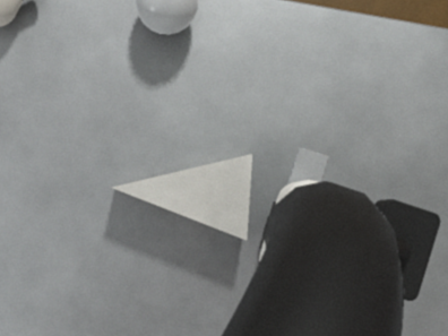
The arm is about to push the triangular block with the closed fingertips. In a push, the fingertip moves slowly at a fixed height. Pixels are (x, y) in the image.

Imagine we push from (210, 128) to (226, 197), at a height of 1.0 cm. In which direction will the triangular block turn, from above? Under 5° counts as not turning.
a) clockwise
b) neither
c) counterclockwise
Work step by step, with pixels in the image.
In the image, it goes mostly down.
The center of mass is at (202, 194).
The push's line passes right of the center of mass.
Pushing down, right of the center of mass, turns it clockwise.
Answer: a
